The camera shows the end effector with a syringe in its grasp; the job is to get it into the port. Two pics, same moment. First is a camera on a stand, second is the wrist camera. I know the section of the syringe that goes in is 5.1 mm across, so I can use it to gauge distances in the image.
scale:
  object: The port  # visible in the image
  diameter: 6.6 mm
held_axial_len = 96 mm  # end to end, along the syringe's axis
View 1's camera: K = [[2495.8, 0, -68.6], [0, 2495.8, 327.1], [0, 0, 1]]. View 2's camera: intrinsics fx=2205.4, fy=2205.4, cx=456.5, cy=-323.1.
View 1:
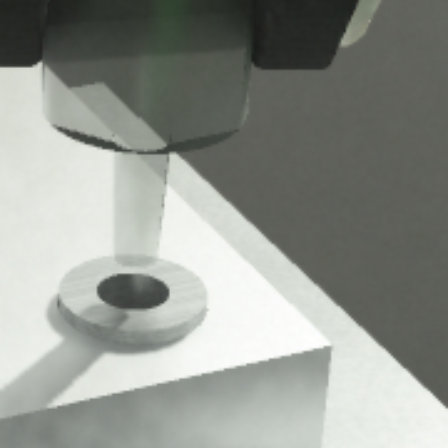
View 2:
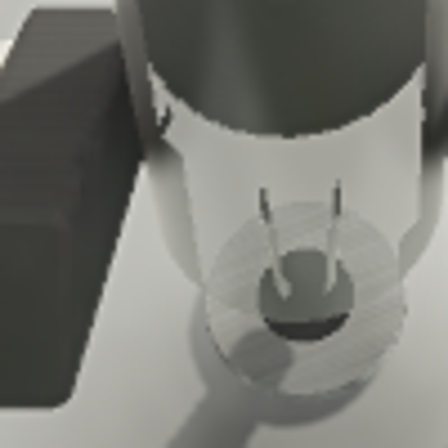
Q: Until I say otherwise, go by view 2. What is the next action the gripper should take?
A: It's lined up and straight, so guide it straight in.

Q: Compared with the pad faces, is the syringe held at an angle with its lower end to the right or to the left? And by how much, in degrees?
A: 0°
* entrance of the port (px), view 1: (133, 291)
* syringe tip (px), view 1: (135, 256)
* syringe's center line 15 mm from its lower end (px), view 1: (143, 106)
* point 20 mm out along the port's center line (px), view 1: (143, 91)
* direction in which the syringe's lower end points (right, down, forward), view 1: [-0.01, 0.85, 0.52]
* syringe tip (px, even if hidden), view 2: (304, 273)
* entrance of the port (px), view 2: (305, 295)
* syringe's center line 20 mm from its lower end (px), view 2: (296, 143)
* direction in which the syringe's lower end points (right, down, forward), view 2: [-0.03, 0.60, 0.80]
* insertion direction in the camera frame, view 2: [-0.03, 0.60, 0.80]
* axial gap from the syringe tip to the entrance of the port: 4 mm
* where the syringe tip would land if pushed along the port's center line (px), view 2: (306, 293)
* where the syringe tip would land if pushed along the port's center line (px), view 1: (133, 290)

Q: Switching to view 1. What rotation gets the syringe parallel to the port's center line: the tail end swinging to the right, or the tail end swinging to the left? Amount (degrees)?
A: 0°
